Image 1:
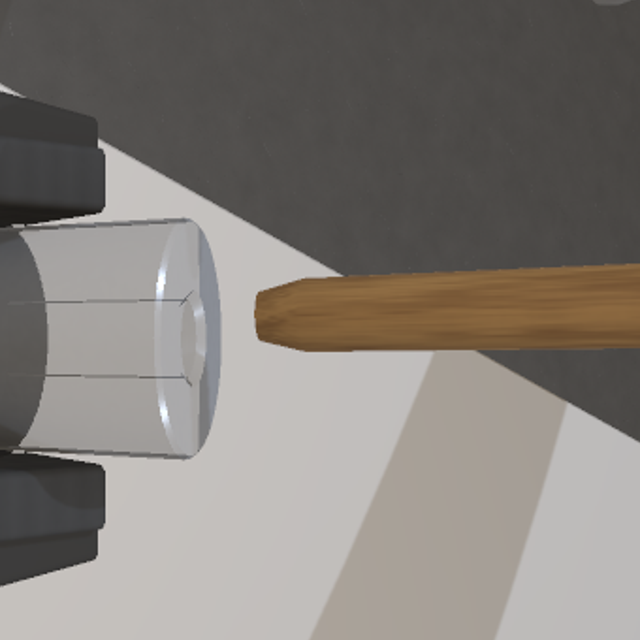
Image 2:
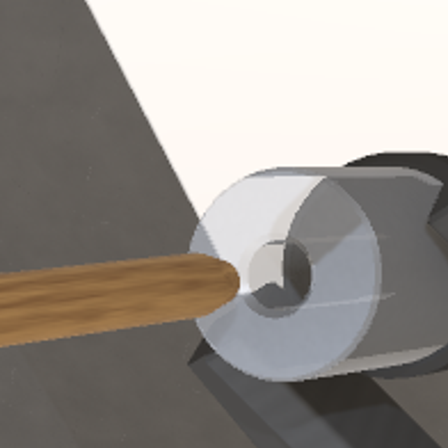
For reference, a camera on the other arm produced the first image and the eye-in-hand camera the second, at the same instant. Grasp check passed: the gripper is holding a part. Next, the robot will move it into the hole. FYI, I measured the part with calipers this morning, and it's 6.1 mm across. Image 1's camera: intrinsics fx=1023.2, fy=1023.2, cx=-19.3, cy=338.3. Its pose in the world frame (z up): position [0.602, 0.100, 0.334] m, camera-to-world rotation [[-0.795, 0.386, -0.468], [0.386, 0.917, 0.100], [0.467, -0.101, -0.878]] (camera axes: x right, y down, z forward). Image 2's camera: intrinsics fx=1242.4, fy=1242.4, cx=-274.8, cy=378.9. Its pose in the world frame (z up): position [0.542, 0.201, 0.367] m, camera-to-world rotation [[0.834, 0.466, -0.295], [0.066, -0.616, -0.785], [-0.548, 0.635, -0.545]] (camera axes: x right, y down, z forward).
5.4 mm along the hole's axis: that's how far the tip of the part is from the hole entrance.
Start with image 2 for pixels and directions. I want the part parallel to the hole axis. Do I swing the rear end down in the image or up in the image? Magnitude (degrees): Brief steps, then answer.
Tip at (220, 281)
20 mm back along its center line: (75, 300)
If it were straight, that would be at (76, 294)
The difference has a component of 6.3 px down in the image
At about 11.44 px/mm, that's 6.3 / 11.44 = 0.6 mm
Its rear end leans asin(0.6 / 20) = 2° that way, so its tip points up in the image
=> Up, 2°
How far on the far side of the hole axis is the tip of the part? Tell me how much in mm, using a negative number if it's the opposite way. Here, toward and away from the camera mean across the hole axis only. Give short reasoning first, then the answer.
Image 2: tip at (220, 281), hole at (274, 275)
Image 1: tip at (260, 316), hole at (194, 338)
Let g be the gap along the axis, d the offset away from image 2's camera, and s the offset downward in image 2
s ≈ 0.2 mm
In image 2 it looks 4.7 mm out along the axis: 0.56 g + 0.83 d = 4.7
In image 1 it looks 5.4 mm out along the axis: 0.97 g + 0.11 d - 0.23 s = 5.4
Solving: g = 5.4 mm, d = 2.0 mm
=> 2.0
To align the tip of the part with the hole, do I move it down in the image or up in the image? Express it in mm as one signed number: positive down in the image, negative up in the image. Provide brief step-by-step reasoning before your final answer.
Tip at (220, 281), hole at (274, 275)
Gap along the axis ≈ 5.4 mm
Pushed straight in, it lands at (255, 278)
Its miss has a component of 1.6 px down in the image
Scale that way ≈ 10.26 px/mm
Offset = 1.6 / 10.26 = 0.2 mm
=> -0.2
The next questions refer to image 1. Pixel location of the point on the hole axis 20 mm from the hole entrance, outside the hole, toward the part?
(450, 338)
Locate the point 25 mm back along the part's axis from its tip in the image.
(607, 306)
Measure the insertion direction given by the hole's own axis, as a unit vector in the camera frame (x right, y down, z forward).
[-0.89, 0.00, 0.45]
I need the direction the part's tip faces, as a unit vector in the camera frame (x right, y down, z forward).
[-0.88, 0.02, 0.47]
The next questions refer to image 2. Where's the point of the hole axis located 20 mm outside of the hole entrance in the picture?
(136, 287)
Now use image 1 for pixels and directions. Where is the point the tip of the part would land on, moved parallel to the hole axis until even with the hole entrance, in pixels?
(196, 316)
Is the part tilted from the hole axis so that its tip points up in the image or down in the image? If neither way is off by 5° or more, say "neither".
neither
